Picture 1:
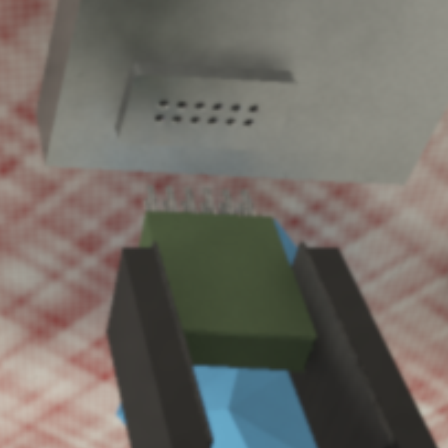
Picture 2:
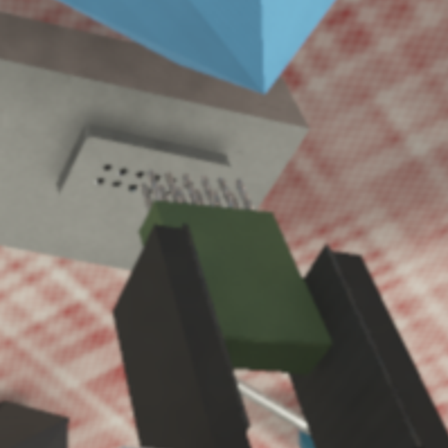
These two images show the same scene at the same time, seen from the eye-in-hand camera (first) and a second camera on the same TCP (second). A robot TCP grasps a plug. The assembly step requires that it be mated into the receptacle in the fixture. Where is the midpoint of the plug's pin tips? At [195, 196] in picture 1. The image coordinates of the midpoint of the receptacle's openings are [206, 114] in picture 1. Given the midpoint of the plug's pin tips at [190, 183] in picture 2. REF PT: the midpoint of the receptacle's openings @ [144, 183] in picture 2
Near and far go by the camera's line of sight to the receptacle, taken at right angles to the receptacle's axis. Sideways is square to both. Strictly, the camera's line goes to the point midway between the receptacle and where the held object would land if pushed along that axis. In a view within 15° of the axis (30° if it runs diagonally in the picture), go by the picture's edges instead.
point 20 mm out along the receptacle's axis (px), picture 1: [246, 217]
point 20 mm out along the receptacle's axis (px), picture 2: [175, 288]
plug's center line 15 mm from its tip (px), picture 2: [224, 272]
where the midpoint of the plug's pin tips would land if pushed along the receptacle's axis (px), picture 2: [177, 144]
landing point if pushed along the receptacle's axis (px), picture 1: [181, 156]
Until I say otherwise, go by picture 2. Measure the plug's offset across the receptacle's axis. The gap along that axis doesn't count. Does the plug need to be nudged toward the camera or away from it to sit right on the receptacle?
Away from it
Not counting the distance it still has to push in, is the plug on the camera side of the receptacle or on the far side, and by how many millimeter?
On the camera side, 5.6 mm.
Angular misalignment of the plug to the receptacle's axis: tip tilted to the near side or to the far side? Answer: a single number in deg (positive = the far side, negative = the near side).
-5
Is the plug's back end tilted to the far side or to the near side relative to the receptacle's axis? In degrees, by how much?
far side, 5 degrees
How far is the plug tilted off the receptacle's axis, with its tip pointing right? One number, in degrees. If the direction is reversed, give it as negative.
-1
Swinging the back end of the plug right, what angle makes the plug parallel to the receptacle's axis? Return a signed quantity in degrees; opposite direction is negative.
-1
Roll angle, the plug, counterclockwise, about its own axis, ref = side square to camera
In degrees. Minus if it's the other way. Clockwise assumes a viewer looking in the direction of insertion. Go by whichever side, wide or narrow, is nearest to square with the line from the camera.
-35
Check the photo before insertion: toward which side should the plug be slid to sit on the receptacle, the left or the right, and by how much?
The left, 6.0 mm
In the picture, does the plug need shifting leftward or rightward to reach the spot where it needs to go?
It needs shifting leftward.
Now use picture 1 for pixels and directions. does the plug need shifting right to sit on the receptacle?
yes
